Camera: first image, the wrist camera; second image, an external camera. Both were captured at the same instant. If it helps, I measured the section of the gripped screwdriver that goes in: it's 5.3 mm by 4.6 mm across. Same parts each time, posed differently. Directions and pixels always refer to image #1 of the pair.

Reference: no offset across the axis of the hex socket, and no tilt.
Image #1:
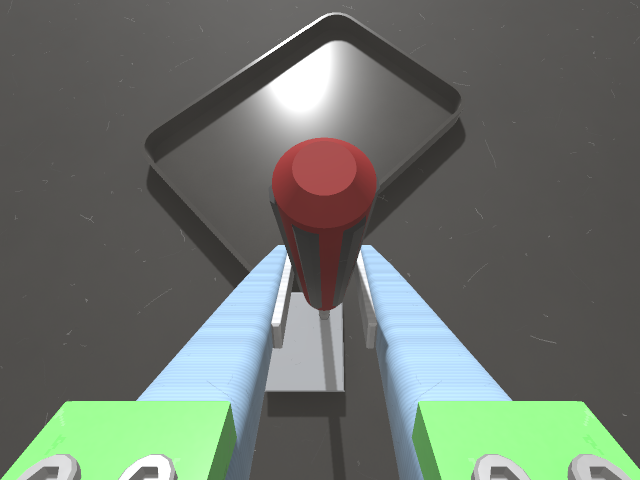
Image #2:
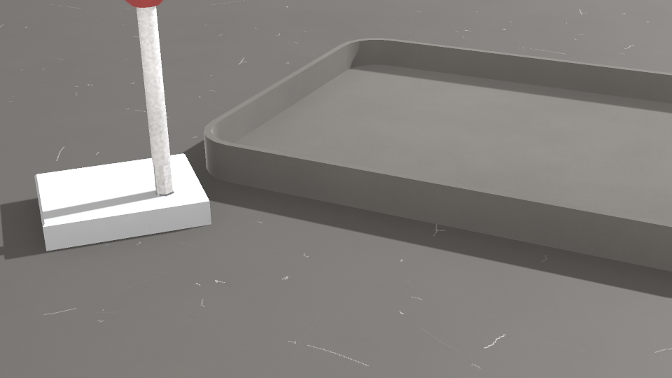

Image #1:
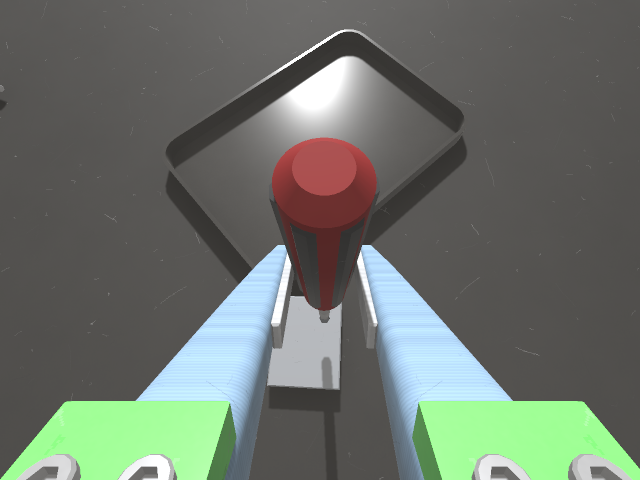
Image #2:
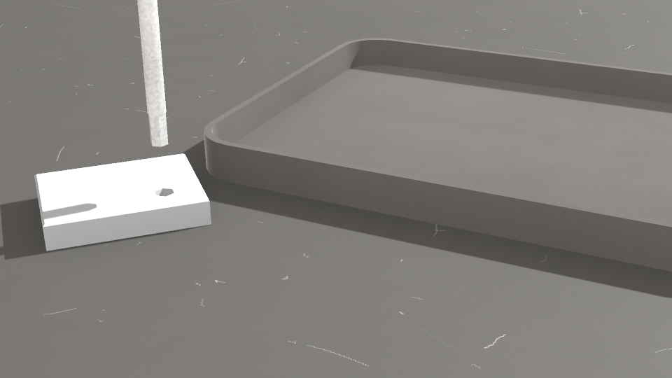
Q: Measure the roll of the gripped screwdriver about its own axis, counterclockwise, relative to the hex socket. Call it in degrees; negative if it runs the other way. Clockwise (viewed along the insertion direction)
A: 0

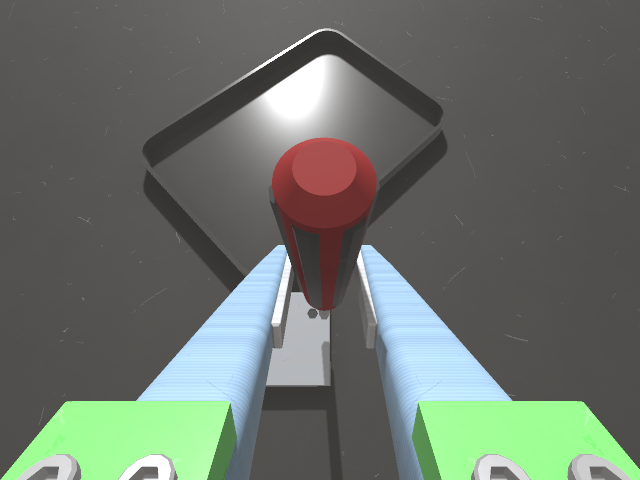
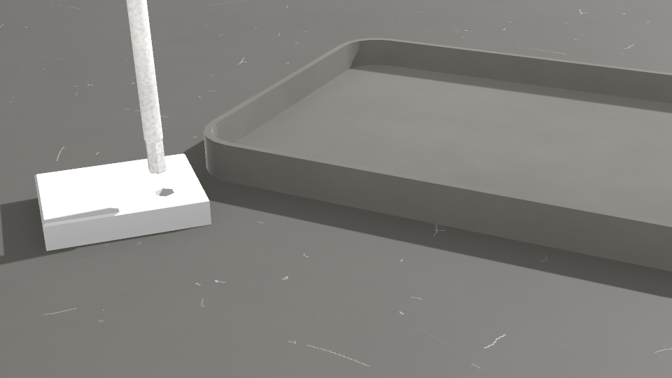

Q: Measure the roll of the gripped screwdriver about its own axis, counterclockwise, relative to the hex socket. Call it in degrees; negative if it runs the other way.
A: 0
